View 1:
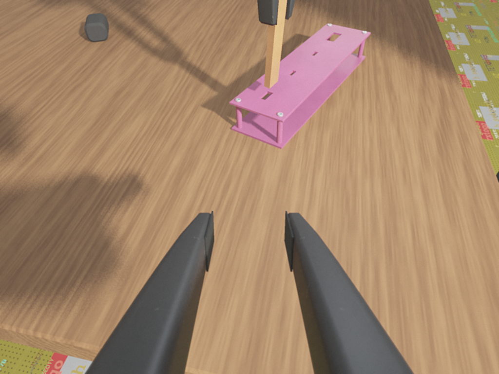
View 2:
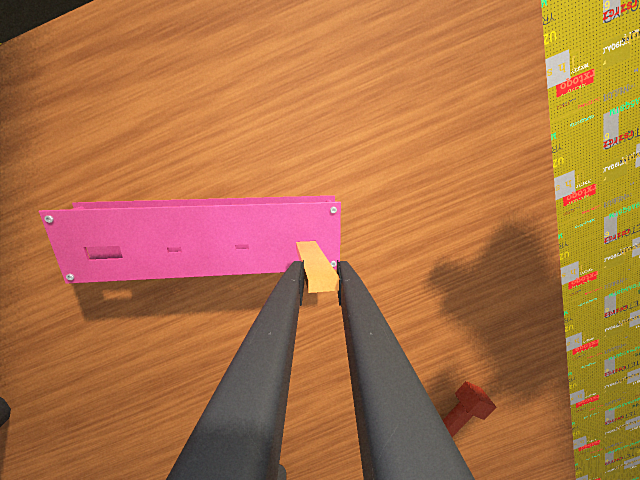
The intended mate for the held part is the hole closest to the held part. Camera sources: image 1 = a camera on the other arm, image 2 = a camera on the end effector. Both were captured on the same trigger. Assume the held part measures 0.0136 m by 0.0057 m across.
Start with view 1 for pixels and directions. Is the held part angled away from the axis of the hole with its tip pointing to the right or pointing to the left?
left

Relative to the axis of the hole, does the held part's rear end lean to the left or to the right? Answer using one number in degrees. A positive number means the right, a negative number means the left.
+4

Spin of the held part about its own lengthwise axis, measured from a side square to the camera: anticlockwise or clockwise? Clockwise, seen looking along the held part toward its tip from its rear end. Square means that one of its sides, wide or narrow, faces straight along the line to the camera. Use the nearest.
clockwise

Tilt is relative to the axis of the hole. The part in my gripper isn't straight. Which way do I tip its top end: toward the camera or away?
Away from the camera.

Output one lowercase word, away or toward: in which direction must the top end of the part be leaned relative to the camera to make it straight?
away

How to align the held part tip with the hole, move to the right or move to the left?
left

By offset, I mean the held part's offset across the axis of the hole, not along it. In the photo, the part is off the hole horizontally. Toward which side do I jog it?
The left side

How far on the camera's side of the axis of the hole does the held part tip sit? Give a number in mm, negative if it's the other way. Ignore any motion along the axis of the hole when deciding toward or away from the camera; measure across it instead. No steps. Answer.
+1

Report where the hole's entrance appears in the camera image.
(266, 95)

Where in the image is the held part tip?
(270, 83)

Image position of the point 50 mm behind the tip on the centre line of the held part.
(276, 27)

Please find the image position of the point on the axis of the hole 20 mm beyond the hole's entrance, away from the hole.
(266, 74)

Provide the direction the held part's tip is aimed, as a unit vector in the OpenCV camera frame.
[-0.03, 0.61, 0.79]

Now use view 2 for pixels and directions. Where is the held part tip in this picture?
(305, 245)

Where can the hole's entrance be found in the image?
(306, 244)

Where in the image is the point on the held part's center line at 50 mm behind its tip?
(315, 267)

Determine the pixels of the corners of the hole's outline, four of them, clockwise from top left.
(297, 241), (316, 240), (316, 247), (297, 248)

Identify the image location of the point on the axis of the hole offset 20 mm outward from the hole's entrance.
(308, 254)

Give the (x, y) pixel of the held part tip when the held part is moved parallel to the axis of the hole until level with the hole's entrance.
(305, 239)

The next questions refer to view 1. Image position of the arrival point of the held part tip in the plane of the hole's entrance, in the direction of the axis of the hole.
(270, 96)
